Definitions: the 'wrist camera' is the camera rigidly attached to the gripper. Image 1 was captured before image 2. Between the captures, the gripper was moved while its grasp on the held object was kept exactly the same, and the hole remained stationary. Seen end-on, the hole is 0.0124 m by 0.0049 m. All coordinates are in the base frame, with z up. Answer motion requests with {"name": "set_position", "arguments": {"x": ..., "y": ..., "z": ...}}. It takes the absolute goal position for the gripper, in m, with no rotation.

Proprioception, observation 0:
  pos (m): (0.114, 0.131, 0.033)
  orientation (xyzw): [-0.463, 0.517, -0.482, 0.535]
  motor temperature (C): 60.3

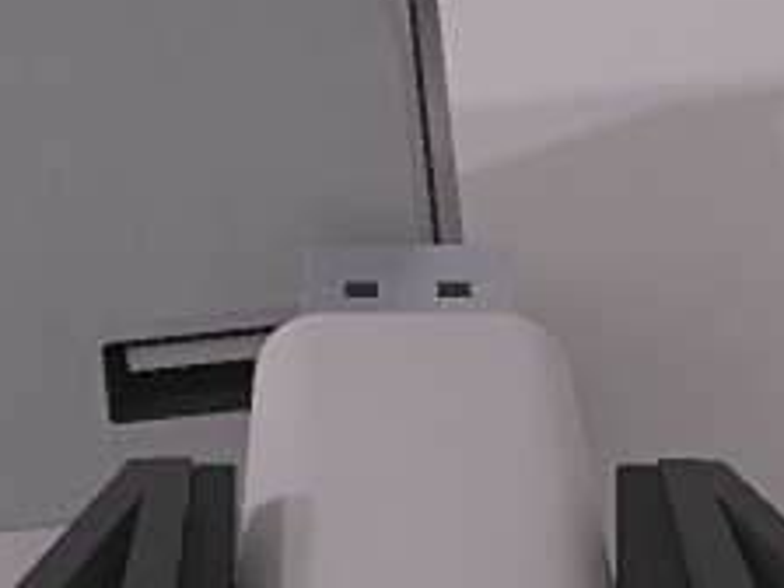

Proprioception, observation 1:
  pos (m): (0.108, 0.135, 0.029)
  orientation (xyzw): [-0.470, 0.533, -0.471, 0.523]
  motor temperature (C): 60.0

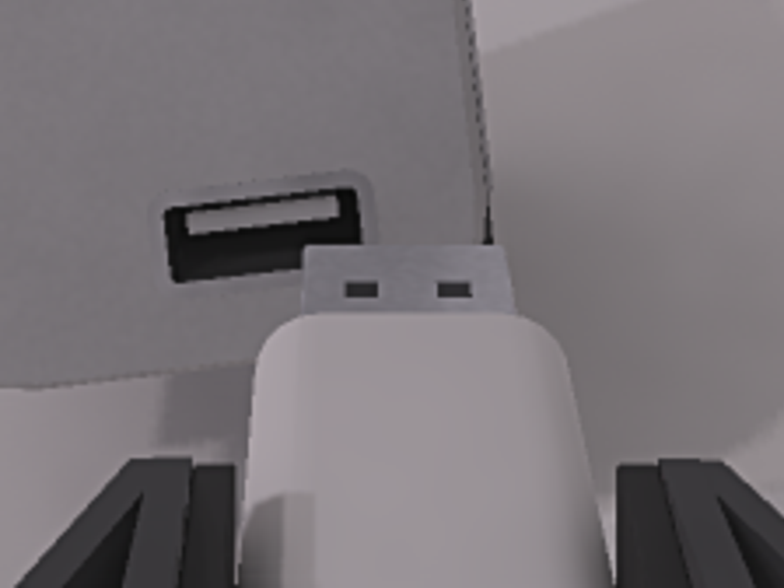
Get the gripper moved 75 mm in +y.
{"name": "set_position", "arguments": {"x": 0.108, "y": 0.210, "z": 0.029}}
